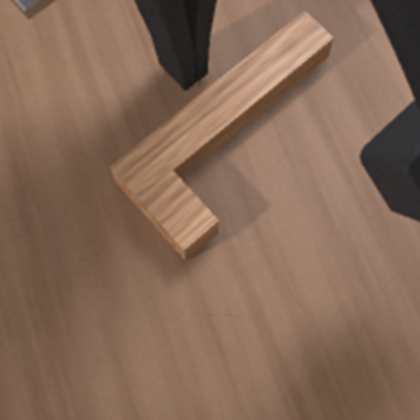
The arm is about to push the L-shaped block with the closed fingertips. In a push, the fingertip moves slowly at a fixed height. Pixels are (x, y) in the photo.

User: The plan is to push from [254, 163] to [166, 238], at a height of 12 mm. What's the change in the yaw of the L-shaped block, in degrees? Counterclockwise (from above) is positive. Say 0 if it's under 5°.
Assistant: -9
